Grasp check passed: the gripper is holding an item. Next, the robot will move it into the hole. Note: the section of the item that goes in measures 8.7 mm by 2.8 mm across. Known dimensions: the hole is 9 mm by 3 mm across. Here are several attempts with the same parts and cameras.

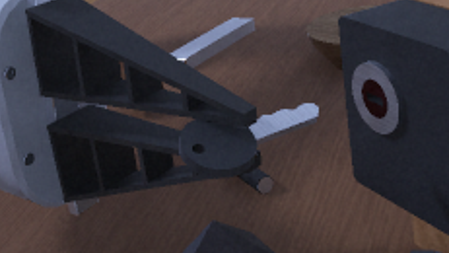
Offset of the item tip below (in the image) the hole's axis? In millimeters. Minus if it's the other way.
-4.2
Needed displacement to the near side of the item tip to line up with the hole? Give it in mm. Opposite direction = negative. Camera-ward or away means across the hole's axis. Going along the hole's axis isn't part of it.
-2.5
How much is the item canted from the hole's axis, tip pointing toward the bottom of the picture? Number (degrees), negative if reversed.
+1
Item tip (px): (315, 108)

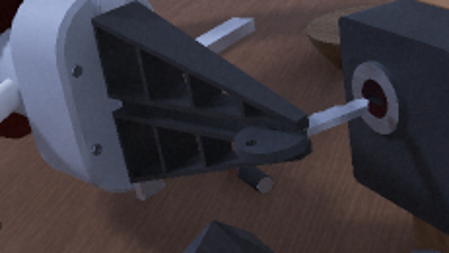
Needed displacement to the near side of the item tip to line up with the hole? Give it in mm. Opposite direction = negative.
-2.4
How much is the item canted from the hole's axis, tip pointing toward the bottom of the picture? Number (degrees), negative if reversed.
0
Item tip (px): (366, 103)

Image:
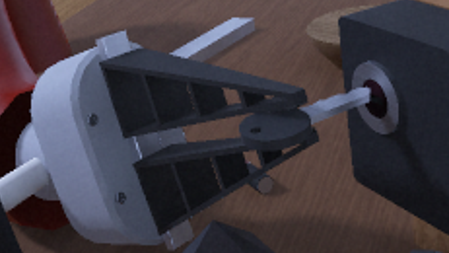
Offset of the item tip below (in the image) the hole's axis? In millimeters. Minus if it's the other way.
-3.2
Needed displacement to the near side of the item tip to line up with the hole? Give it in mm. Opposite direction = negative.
+1.1
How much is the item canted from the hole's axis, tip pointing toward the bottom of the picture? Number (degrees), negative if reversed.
0
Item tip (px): (368, 91)

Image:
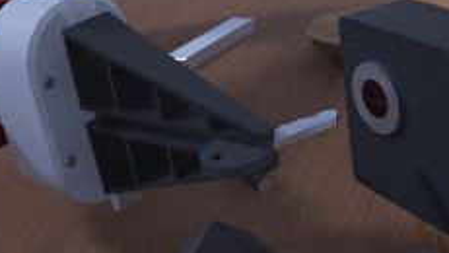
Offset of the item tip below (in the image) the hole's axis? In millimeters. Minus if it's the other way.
0.0
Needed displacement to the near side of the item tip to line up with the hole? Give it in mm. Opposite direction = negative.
0.0
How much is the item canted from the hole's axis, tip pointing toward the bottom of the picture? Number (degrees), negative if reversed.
0
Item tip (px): (335, 114)

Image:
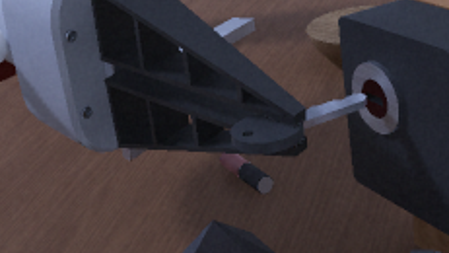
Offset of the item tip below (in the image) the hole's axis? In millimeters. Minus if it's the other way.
-1.6
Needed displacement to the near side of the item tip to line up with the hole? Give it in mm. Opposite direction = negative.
-0.7
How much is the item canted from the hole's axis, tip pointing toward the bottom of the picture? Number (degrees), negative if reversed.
+2
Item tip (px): (364, 98)

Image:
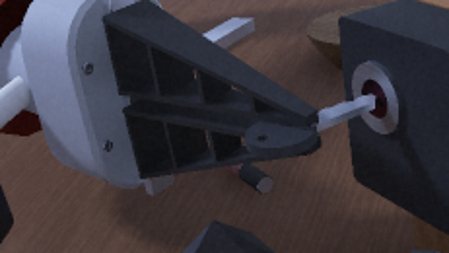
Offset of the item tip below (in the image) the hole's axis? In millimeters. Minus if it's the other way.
-0.1
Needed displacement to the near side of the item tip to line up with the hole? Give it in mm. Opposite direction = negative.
0.0
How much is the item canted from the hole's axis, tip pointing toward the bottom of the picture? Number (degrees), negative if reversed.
0
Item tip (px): (374, 98)

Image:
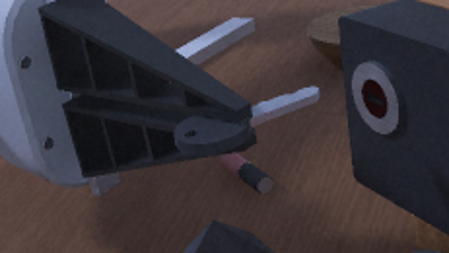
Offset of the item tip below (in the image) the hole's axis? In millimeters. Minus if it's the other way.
-9.5
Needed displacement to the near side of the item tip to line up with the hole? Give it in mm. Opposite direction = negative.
-5.9
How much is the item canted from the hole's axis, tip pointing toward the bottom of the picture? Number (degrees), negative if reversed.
0
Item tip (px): (317, 91)

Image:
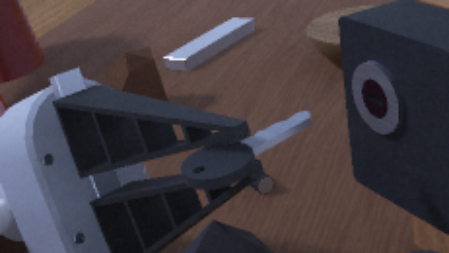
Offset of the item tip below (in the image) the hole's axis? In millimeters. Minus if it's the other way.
-3.1
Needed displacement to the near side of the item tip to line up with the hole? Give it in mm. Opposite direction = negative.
+5.7
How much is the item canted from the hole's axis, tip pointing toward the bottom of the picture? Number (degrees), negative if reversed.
-6
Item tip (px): (308, 115)
